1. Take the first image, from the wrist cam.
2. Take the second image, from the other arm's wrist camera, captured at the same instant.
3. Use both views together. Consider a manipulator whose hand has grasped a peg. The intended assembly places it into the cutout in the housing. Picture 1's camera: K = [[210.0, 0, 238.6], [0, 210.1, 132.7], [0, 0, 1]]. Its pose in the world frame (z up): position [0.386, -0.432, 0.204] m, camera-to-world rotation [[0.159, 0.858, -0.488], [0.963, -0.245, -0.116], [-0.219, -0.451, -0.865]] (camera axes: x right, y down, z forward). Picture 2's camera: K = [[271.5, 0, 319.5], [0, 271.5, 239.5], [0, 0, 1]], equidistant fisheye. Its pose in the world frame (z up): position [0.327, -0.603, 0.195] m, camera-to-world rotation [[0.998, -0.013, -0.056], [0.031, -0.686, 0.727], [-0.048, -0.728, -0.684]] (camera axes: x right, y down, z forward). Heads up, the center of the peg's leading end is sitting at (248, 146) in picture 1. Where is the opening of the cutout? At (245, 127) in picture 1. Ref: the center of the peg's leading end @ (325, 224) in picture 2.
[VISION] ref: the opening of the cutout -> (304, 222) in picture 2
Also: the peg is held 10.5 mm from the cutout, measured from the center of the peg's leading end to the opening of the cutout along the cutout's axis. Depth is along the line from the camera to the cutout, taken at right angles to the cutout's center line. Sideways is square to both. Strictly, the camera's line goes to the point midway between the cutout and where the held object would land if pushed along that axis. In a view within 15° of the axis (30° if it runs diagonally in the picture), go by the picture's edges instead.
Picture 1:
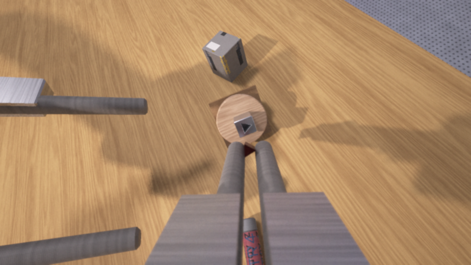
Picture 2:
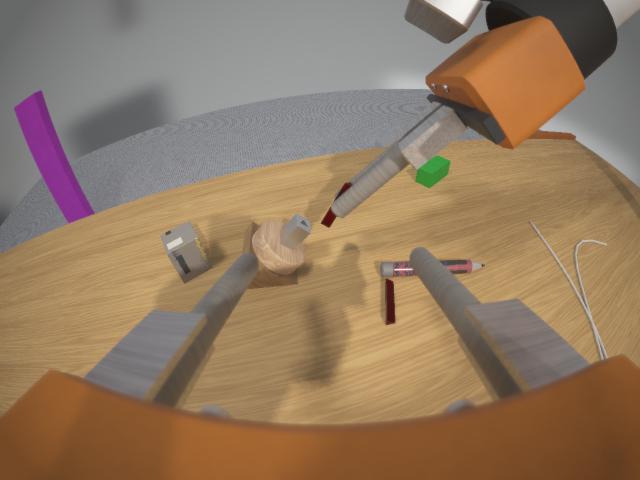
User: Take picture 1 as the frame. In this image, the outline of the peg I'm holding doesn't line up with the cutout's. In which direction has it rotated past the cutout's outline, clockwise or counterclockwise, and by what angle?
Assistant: Clockwise, 19°.
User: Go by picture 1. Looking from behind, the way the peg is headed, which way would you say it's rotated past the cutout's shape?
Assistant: Clockwise.
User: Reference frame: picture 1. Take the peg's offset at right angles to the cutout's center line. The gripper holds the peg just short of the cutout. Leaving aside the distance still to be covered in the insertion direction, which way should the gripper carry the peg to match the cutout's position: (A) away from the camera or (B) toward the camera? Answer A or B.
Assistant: B
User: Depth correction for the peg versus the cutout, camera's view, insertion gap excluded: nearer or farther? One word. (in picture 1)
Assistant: nearer
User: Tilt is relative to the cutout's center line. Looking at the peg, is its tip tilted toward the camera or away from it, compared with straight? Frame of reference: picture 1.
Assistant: away
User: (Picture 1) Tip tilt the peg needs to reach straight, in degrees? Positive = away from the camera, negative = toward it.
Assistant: -16°
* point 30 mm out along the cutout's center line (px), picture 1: (249, 137)
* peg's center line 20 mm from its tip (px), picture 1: (248, 148)
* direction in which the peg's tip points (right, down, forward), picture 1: [0.05, 0.00, 1.00]
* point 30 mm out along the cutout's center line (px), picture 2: (330, 196)
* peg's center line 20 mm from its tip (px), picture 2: (337, 204)
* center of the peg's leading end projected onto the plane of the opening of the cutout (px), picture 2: (316, 232)
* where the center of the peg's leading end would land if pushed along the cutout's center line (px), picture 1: (247, 142)
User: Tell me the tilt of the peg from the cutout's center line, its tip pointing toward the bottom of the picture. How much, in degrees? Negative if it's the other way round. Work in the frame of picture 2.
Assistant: 13
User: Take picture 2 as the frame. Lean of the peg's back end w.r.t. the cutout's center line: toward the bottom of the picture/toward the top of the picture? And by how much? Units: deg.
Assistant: 13° up
